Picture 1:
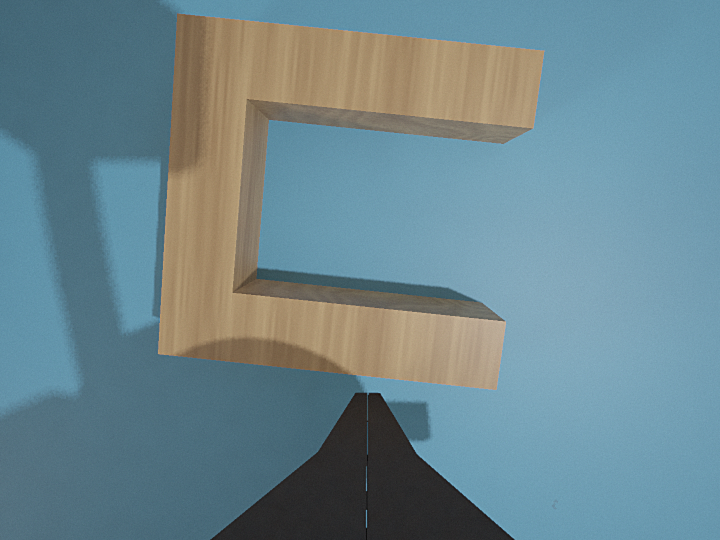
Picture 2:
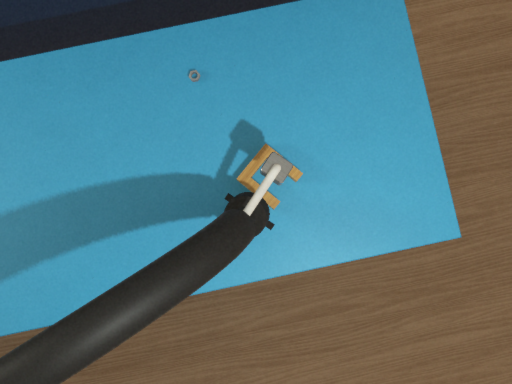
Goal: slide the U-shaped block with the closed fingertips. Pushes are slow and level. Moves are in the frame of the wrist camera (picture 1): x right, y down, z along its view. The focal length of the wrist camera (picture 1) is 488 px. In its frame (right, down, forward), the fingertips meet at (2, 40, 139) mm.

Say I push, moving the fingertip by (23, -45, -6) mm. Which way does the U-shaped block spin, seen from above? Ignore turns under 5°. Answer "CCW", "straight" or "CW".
CCW

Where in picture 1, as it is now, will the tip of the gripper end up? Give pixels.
(452, 251)

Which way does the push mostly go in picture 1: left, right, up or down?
up

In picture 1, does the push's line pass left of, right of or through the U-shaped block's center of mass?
Right of it

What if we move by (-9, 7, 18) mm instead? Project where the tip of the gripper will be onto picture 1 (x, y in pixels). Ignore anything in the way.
(339, 414)

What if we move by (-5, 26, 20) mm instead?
(350, 472)

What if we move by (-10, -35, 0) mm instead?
(333, 288)

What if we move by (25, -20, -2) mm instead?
(456, 341)

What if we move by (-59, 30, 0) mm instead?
(158, 515)
